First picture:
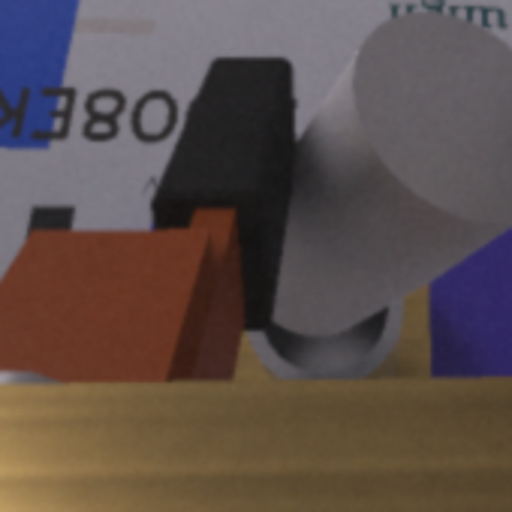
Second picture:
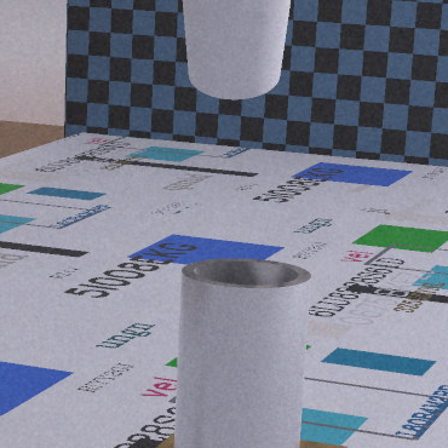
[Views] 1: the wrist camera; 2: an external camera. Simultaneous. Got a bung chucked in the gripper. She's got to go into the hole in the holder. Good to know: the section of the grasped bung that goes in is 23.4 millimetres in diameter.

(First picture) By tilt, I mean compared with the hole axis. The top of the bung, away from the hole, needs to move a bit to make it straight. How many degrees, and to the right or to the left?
25° to the left
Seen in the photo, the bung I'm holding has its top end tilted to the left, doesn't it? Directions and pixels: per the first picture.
No
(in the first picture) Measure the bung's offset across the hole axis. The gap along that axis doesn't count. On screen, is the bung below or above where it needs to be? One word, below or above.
below
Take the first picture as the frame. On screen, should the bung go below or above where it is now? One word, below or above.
above
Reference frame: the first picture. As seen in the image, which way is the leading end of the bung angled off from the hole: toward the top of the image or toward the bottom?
bottom
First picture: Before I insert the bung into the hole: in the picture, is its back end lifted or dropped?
Lifted
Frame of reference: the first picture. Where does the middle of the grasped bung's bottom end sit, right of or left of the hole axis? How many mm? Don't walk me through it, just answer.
Right, 0.4 mm
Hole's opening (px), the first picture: (324, 307)
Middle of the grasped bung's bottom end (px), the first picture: (310, 264)
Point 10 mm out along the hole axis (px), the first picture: (321, 293)
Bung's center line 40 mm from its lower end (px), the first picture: (452, 121)
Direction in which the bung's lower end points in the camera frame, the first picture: [-0.44, 0.49, 0.75]
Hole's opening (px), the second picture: (246, 272)
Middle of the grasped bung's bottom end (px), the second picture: (234, 74)
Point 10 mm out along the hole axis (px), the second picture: (248, 229)
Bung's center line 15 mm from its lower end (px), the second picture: (236, 13)
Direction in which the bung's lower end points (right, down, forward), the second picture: [0.04, 0.71, 0.70]
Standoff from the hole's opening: 44.3 mm
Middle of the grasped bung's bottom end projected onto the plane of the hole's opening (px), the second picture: (224, 270)
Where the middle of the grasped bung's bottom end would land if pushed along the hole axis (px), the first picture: (325, 334)
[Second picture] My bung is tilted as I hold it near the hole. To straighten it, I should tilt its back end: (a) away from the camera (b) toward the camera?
a
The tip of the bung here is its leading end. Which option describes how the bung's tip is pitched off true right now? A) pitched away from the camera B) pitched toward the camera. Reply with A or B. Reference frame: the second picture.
A
